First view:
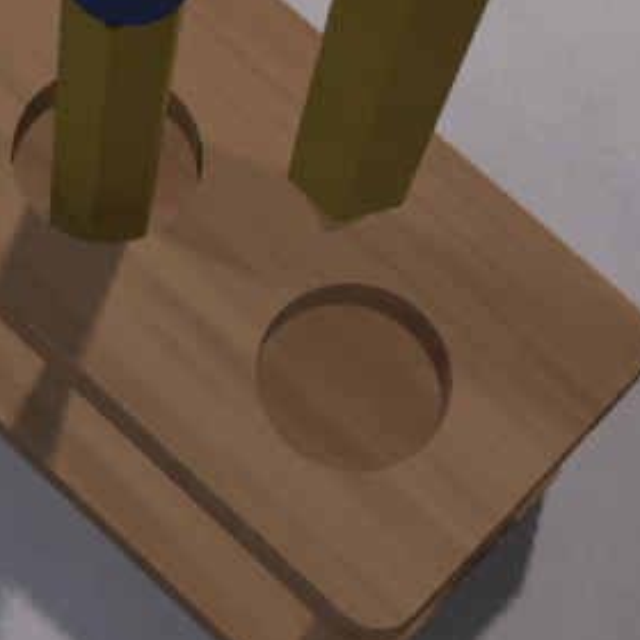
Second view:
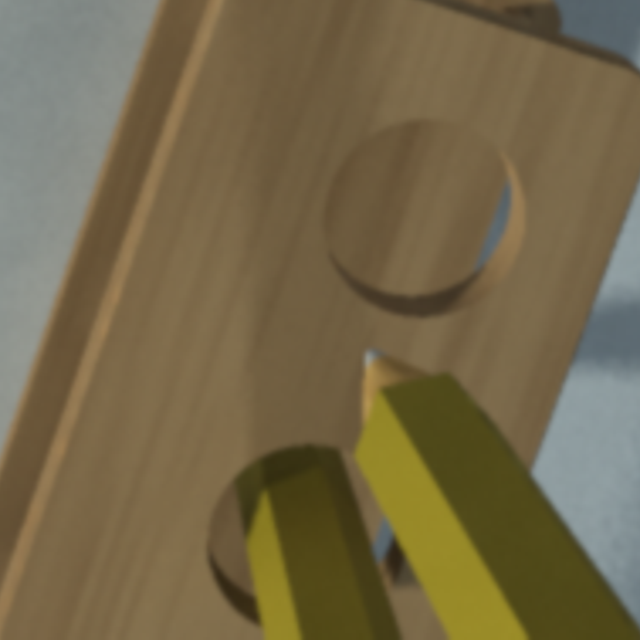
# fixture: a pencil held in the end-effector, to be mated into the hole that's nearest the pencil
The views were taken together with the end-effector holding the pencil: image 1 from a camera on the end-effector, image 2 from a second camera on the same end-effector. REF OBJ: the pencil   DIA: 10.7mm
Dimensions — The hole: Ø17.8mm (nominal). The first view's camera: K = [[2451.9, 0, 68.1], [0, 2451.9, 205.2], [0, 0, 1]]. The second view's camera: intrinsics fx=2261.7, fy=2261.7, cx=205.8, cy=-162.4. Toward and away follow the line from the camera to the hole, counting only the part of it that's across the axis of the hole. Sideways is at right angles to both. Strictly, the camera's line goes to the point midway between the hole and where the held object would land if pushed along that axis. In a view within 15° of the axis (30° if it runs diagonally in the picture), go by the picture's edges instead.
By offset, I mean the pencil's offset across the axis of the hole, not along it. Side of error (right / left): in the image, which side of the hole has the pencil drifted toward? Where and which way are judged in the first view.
Left

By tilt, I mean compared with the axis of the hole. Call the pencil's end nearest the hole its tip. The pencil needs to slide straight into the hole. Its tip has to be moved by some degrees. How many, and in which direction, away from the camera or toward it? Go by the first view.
4 degrees, toward the camera.

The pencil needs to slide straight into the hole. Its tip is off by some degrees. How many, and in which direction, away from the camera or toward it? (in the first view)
4 degrees, away from the camera.

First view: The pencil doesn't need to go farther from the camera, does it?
No, it doesn't.

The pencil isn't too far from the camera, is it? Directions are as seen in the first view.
Yes, it is.
